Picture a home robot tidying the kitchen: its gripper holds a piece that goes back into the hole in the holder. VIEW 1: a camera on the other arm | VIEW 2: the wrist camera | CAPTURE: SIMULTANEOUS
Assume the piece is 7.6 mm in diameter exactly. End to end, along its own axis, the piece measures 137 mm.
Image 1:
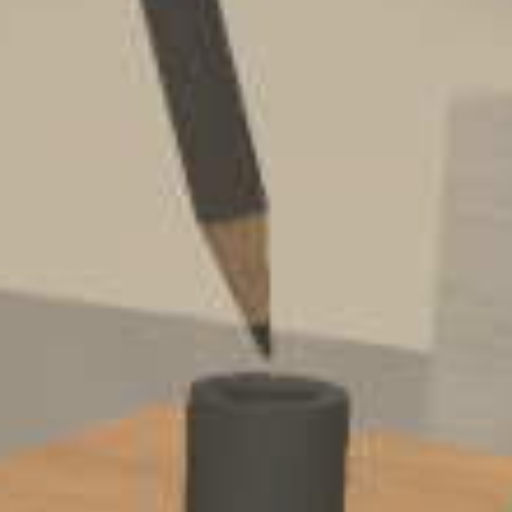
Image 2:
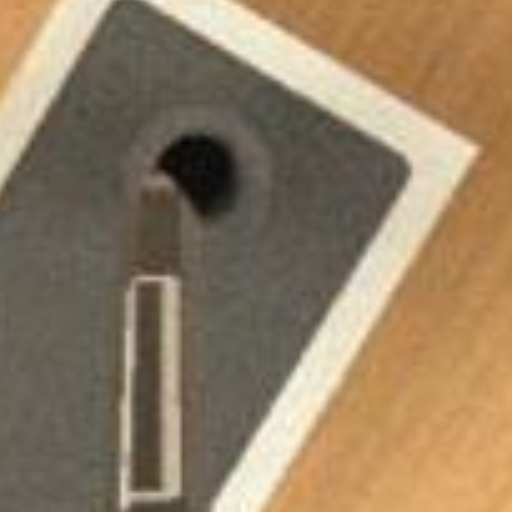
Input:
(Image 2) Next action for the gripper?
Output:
Swing the piece's tail end 16° up in the image, pivoting on its leading end. Move the piece 3.7 mm right. Then slide it straight in.
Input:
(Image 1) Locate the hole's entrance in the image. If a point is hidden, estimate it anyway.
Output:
(269, 389)
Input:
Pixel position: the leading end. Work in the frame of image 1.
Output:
(267, 356)
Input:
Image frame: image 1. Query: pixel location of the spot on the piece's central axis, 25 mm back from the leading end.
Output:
(201, 92)
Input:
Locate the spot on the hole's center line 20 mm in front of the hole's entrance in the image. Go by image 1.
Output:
(278, 171)
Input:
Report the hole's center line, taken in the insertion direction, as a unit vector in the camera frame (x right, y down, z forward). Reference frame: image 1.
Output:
[-0.06, 0.95, 0.30]
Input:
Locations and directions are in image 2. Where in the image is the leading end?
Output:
(159, 175)
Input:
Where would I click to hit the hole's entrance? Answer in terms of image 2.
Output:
(196, 176)
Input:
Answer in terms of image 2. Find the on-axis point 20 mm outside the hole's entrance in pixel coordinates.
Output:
(198, 185)
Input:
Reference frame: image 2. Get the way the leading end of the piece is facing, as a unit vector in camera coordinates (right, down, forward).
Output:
[0.00, -0.34, 0.94]
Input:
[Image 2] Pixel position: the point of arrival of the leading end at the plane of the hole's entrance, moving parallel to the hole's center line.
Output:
(159, 174)
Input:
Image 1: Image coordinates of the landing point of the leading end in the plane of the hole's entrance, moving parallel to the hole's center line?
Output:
(266, 380)
